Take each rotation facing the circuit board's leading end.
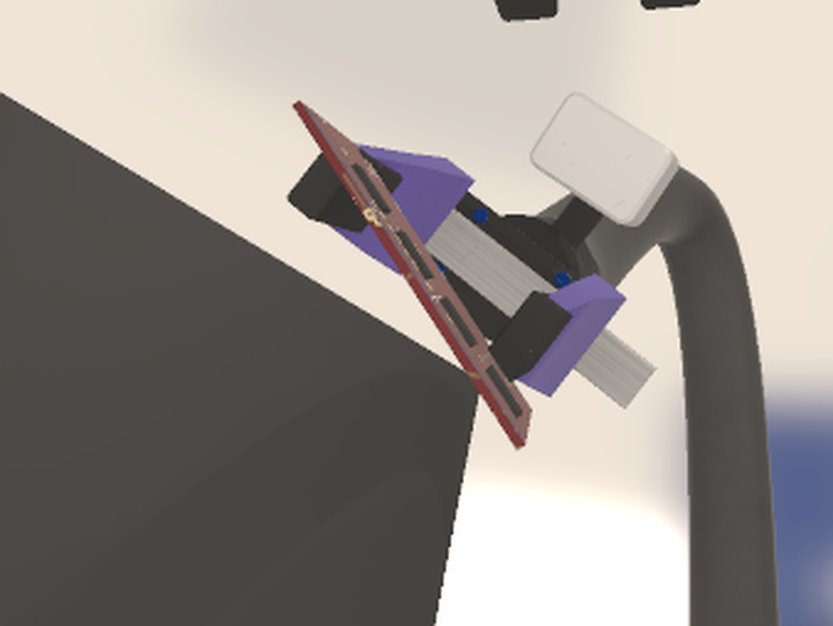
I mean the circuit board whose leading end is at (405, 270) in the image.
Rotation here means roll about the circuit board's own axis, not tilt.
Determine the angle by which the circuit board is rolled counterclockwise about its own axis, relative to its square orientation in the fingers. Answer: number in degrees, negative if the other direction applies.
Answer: -18
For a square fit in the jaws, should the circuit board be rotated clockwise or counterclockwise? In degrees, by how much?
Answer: 18° counterclockwise
